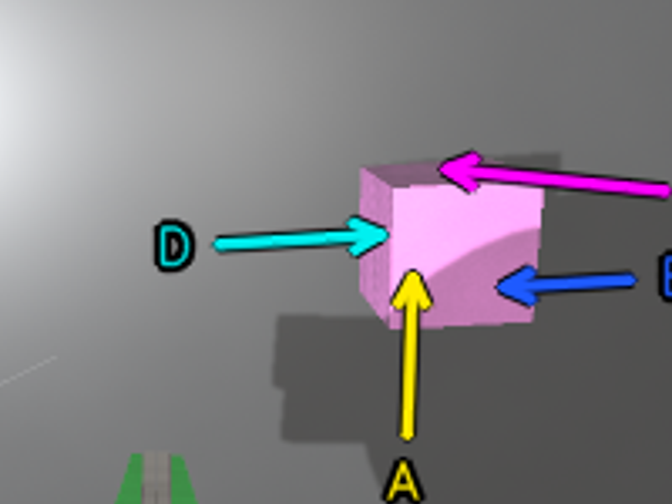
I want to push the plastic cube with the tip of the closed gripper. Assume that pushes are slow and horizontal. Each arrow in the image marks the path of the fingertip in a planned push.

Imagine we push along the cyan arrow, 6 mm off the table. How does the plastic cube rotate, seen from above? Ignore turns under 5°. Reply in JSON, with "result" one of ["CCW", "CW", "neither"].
{"result": "neither"}
